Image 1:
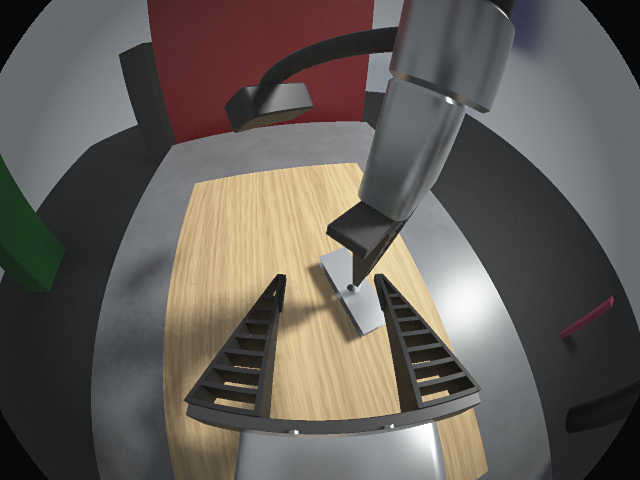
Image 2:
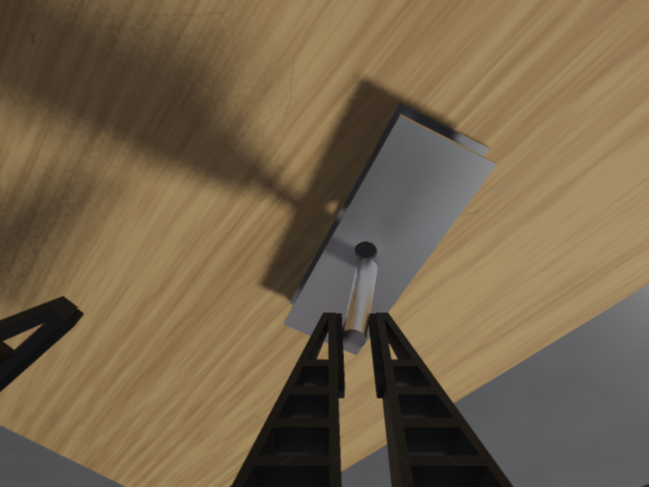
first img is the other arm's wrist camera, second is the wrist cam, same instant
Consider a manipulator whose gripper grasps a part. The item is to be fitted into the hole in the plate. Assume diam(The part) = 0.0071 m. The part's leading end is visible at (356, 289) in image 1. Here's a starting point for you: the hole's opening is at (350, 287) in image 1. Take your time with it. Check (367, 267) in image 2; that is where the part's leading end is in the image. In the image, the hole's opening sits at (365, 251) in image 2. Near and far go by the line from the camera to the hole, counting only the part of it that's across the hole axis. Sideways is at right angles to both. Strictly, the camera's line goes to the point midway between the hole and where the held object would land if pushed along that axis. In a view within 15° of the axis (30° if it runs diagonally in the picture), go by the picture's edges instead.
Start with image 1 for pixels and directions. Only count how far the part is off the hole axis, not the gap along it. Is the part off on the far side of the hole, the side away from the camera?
No
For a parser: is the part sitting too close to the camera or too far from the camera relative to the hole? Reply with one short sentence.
It is too close to the camera.
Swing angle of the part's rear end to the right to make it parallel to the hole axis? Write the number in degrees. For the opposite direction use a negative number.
1
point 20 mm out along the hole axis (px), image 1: (354, 277)
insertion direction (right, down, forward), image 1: [-0.02, 0.63, 0.78]
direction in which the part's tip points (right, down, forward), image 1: [0.02, 0.59, 0.80]
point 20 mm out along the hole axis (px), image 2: (361, 287)
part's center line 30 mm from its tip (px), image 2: (355, 327)
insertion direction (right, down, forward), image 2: [0.13, -0.54, 0.83]
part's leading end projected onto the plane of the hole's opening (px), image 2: (367, 263)
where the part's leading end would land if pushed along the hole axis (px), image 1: (355, 289)
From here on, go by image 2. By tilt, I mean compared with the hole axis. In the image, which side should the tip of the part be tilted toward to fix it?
Left
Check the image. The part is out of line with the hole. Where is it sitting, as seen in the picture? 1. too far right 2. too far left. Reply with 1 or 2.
1
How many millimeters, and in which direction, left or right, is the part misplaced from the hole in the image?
1.1 mm, right
